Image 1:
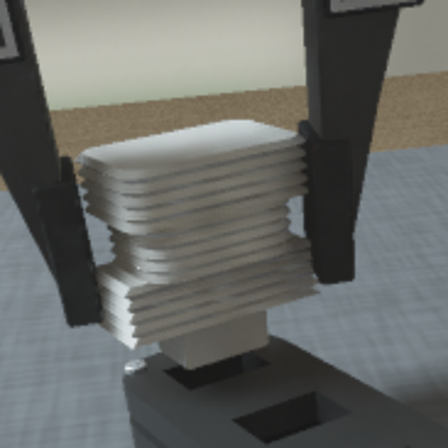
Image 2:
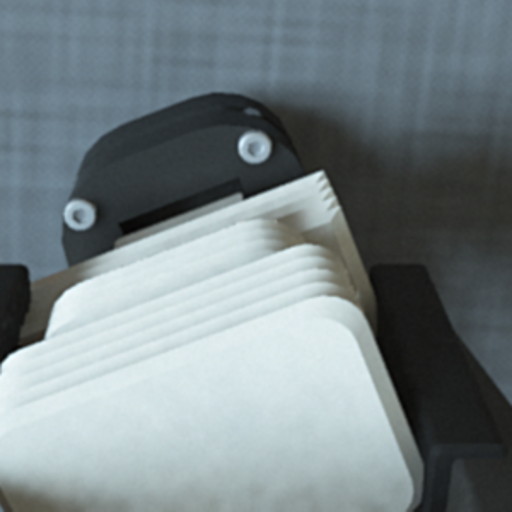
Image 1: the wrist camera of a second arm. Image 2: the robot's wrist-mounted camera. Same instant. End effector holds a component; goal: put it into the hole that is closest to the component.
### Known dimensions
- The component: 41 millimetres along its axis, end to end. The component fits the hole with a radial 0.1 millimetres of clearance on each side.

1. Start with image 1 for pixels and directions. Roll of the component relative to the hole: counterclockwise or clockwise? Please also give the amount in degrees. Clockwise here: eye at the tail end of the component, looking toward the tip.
0°

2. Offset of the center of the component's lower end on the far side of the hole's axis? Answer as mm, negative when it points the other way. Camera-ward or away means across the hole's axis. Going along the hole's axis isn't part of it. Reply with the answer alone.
0.0

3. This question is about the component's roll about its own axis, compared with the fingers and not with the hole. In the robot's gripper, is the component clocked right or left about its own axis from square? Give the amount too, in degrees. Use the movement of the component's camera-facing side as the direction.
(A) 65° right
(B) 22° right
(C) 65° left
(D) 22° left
B

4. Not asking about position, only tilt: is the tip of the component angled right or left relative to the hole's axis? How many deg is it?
0°

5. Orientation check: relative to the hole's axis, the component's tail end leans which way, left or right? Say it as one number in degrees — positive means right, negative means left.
0
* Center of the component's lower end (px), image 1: [214, 348]
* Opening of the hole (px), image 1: [216, 367]
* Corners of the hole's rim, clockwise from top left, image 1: [161, 370], [241, 346], [271, 364], [189, 390]
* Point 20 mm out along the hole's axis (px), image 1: [205, 275]
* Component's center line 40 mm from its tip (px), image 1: [190, 147]
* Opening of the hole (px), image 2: [194, 236]
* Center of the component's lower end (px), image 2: [194, 251]
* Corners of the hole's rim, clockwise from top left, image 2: [117, 223], [239, 176], [269, 249], [150, 294]
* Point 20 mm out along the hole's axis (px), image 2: [197, 315]
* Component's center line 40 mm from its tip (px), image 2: [204, 470]
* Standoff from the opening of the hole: 4.2 mm
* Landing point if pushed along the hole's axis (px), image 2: [193, 236]
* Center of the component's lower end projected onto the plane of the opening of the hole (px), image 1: [216, 367]
